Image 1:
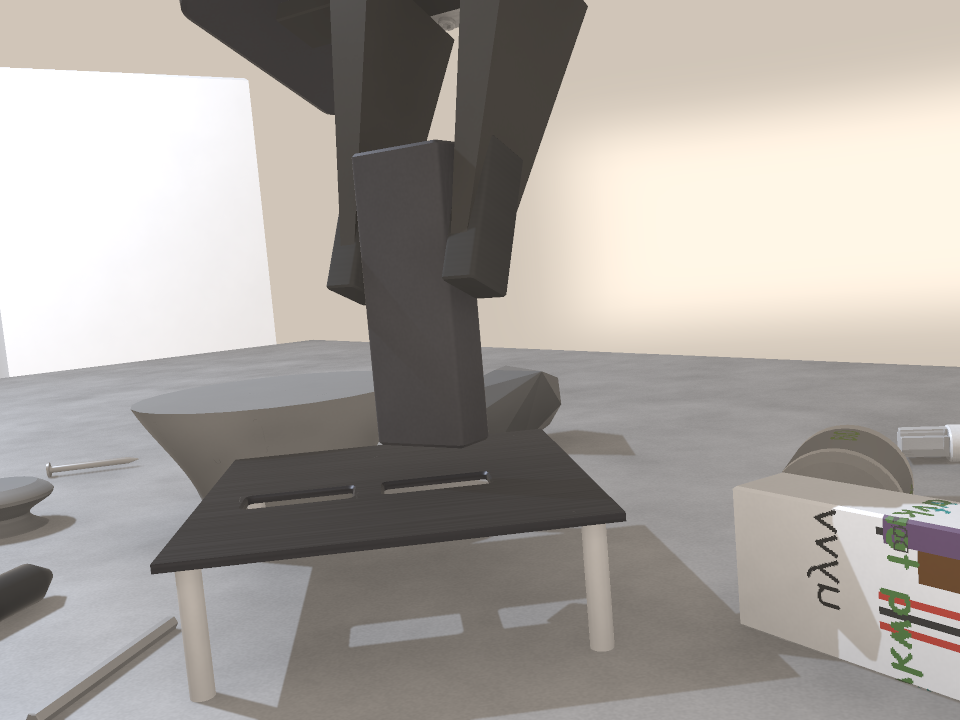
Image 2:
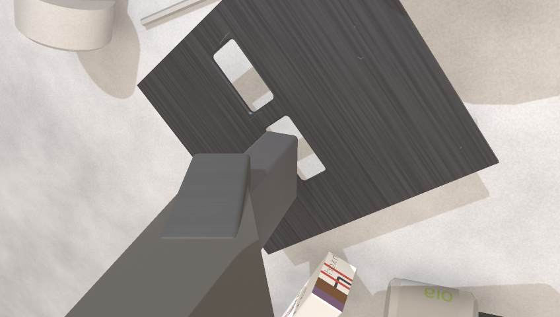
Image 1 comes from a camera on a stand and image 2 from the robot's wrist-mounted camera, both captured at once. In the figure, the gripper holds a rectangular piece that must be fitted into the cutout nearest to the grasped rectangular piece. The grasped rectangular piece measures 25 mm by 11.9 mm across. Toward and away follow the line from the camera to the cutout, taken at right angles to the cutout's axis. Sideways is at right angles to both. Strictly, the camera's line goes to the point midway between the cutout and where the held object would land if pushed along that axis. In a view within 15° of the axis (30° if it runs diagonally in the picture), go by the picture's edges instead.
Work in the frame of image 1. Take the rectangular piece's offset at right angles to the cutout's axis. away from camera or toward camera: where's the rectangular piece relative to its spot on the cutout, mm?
toward camera, 1.3 mm
